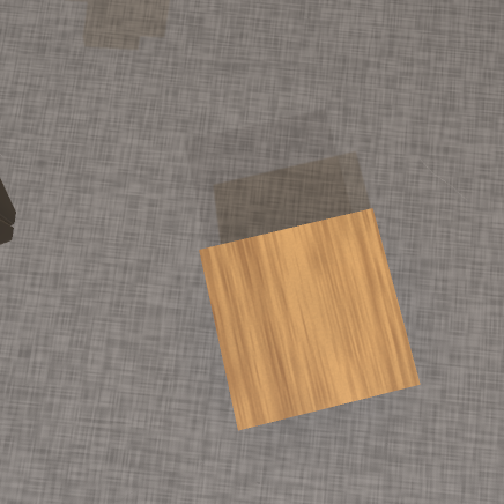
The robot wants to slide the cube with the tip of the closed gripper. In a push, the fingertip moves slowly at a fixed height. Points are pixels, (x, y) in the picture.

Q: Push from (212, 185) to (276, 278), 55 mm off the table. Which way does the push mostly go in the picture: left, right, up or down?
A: down

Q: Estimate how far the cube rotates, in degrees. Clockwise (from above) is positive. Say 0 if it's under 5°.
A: 0
